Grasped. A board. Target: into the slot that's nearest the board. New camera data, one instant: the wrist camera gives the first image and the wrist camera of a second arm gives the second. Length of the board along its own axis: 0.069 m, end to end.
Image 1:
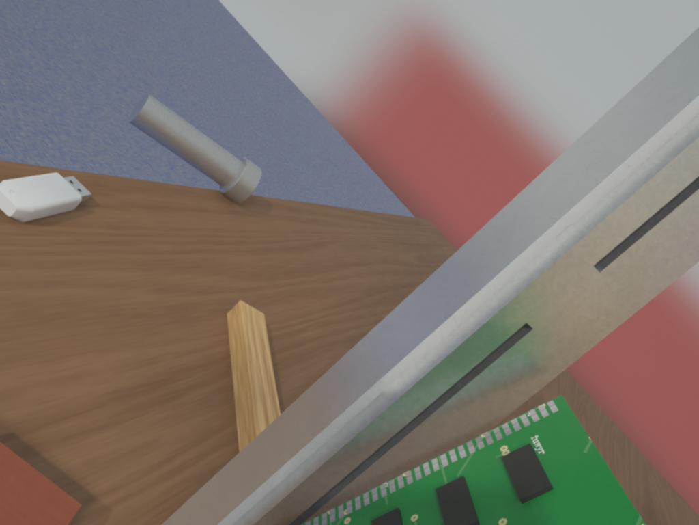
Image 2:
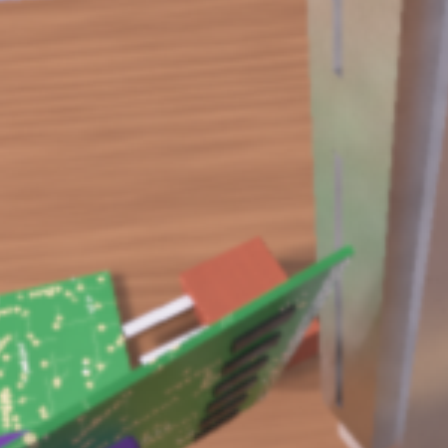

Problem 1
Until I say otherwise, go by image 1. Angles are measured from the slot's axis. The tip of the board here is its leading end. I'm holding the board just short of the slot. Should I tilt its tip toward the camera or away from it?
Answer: Toward the camera.

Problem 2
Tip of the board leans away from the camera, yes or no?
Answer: Yes

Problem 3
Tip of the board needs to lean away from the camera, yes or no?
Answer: No

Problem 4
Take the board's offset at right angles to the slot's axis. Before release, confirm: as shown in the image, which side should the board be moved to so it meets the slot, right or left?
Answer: Right

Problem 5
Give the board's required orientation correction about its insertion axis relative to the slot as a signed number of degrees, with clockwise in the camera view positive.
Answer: -17°

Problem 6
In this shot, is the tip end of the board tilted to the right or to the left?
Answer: It's tilted to the left.

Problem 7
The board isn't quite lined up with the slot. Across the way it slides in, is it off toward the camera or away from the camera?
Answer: away
